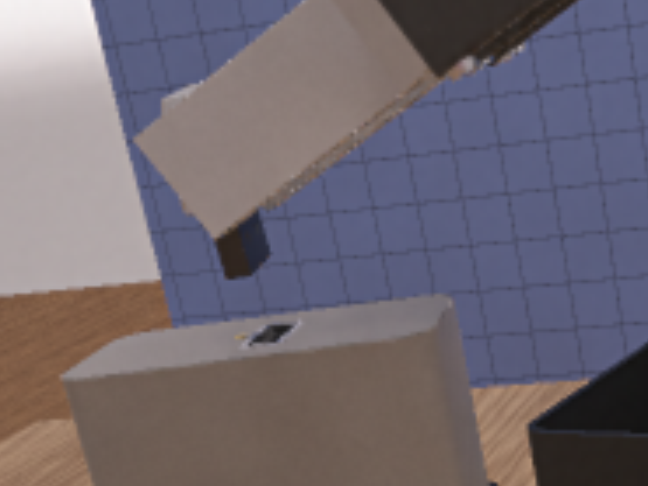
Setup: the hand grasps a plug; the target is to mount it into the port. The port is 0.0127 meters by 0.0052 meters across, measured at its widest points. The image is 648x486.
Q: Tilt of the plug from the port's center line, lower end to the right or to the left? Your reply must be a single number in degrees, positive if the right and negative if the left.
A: 3
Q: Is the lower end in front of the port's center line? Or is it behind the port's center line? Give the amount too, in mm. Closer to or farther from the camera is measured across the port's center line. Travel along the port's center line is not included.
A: Unclear from this view: somewhere between 5.0 mm in front and 7.0 mm behind. A closer look or another angle would help.
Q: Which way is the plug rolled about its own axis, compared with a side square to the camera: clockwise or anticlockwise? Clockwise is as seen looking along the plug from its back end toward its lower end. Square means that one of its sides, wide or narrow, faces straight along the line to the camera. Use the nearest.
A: Clockwise
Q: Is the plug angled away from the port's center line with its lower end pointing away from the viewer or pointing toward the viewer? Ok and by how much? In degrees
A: 4 degrees away
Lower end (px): x=249, y=267
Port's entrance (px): x=272, y=334
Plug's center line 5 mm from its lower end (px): x=240, y=239
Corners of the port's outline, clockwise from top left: x=245, y=346, x=268, y=326, x=297, y=322, x=276, y=342
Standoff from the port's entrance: 11.3 mm
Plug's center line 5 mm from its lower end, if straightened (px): x=242, y=238
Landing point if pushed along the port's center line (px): x=264, y=332
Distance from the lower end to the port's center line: 2.5 mm
